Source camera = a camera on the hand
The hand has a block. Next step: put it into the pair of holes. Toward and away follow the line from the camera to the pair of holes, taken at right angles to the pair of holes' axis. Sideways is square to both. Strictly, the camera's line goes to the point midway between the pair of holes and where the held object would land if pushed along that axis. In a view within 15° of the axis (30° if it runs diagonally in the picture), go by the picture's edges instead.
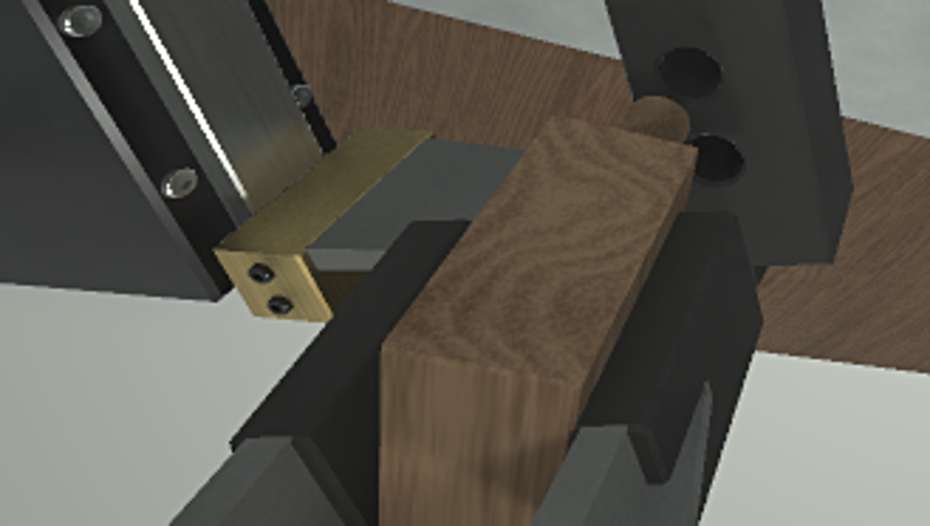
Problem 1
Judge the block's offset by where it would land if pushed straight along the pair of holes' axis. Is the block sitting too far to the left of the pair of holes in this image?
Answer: Yes
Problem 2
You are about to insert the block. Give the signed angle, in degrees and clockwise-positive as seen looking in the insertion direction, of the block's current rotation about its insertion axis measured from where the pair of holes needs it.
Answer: +21°
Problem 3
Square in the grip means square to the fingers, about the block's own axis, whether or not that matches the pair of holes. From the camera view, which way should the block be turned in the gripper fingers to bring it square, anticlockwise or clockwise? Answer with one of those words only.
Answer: anticlockwise
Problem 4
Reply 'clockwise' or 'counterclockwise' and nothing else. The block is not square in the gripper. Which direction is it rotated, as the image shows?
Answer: clockwise
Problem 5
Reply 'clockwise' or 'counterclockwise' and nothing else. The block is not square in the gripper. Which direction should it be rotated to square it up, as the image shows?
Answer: counterclockwise
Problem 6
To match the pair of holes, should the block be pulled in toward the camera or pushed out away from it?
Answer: Pulled in
